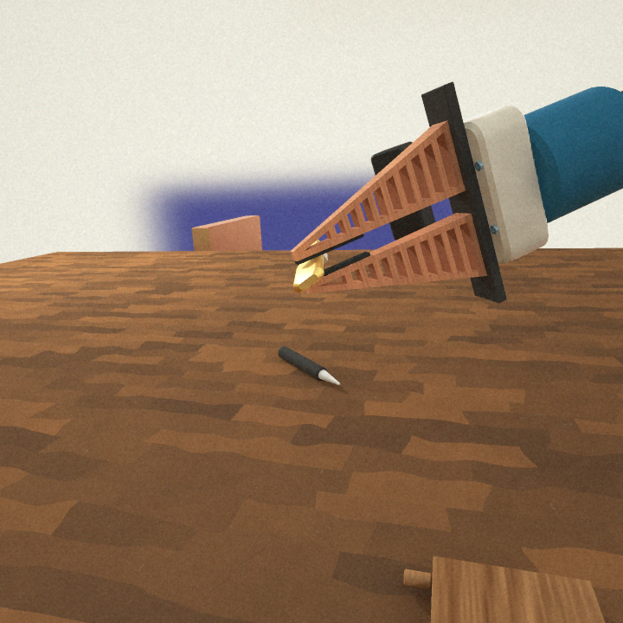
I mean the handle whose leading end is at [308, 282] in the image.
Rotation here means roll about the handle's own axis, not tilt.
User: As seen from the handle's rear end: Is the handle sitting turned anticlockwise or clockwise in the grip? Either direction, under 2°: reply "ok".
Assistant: clockwise

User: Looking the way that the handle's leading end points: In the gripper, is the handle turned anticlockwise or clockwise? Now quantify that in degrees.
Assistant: 16.6° clockwise

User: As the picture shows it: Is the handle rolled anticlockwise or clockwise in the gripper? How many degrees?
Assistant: 16.6° anticlockwise
